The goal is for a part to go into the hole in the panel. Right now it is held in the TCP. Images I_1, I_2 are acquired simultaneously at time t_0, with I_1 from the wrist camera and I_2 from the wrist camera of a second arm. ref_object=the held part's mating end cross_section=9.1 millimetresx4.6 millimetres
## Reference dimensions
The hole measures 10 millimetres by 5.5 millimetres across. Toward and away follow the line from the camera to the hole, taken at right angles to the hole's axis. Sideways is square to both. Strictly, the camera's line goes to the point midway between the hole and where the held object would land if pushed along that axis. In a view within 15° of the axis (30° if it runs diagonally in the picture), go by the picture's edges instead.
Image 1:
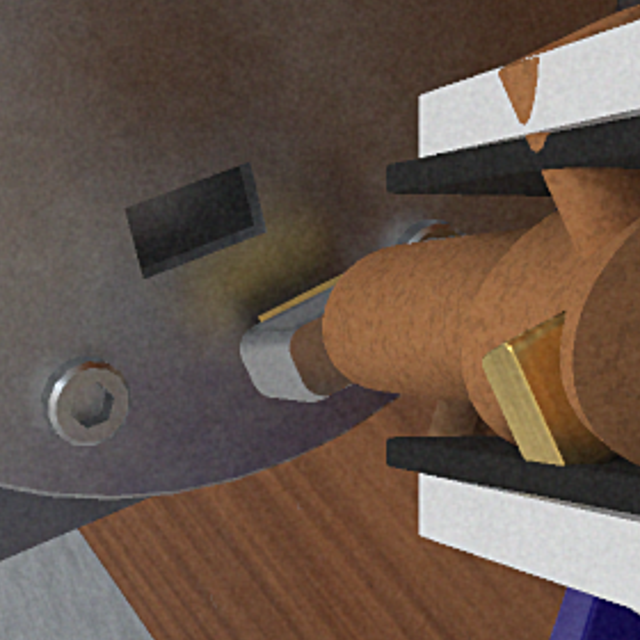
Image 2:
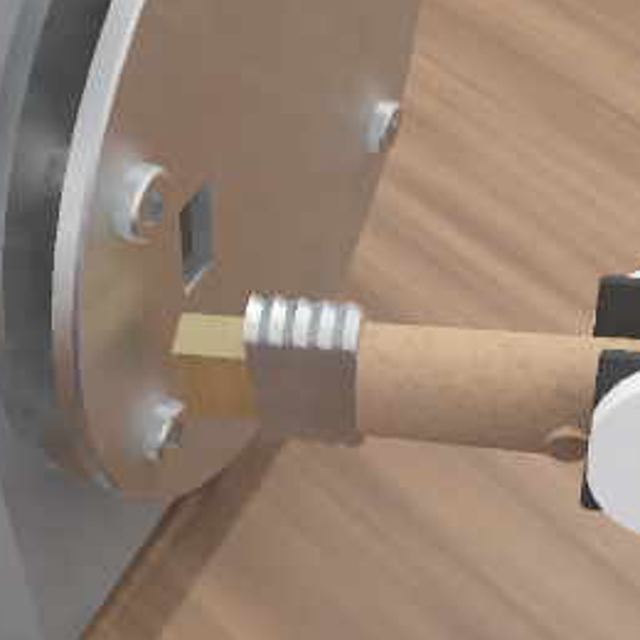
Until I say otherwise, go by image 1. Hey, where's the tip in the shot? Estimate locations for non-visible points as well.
(324, 317)

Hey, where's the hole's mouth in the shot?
(196, 220)

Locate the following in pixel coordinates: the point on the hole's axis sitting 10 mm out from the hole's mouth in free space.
(256, 250)

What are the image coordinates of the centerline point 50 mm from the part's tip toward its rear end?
(617, 318)

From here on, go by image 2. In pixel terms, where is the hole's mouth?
(197, 237)

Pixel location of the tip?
(183, 364)

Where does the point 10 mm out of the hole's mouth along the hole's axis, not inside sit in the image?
(294, 272)

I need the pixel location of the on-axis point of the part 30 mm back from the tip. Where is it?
(513, 391)

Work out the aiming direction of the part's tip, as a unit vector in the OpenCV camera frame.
[-0.99, -0.10, 0.14]

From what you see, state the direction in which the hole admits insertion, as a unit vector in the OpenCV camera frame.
[-0.90, -0.37, 0.23]

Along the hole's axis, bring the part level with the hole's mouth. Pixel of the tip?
(152, 352)

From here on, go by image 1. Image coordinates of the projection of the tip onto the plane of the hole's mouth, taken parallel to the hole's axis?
(303, 306)

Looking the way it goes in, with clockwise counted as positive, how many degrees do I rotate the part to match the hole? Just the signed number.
+6

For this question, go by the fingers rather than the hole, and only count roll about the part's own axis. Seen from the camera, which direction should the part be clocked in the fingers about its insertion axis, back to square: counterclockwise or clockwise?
clockwise

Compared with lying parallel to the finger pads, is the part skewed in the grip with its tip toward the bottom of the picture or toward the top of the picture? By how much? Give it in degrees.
0°

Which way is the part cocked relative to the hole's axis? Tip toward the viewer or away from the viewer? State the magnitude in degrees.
away, 15°

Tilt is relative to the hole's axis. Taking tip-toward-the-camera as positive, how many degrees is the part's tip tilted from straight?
-15 degrees

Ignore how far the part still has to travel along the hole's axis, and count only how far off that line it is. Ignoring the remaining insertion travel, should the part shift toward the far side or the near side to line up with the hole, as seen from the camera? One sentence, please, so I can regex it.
It should shift toward the near side.

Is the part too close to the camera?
No.

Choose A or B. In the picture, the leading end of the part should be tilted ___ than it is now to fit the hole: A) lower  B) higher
B

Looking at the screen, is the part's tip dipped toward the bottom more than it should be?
Yes

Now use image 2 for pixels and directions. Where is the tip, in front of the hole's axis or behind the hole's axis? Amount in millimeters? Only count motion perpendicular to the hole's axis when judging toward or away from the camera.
in front, 1.1 mm

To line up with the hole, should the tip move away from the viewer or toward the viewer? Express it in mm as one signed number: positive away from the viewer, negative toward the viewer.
1.1

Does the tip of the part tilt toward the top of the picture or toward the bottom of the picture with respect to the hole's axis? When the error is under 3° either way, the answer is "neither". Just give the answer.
down

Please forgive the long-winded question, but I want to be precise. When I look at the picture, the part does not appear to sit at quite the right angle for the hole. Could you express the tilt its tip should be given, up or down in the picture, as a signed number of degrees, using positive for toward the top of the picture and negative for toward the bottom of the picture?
+15°
